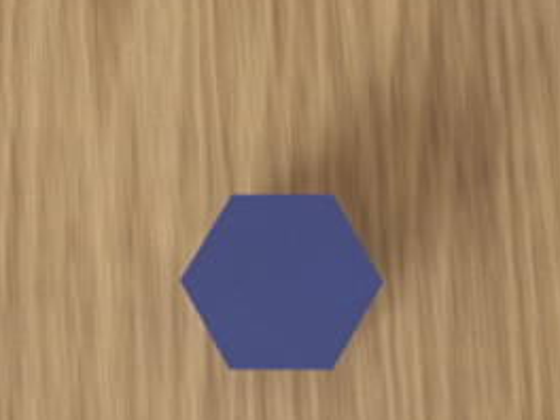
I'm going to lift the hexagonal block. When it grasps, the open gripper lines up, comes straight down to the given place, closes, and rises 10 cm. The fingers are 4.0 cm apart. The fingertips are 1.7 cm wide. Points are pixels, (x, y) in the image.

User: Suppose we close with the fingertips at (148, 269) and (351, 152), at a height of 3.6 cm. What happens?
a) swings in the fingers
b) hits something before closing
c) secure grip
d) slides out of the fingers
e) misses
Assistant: e
